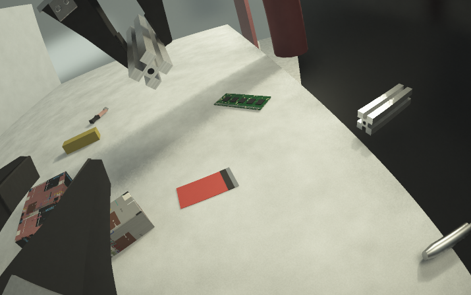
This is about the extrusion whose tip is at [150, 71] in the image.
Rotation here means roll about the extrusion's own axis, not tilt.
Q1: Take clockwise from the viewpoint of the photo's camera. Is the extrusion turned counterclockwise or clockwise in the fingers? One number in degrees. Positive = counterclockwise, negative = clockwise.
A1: 22
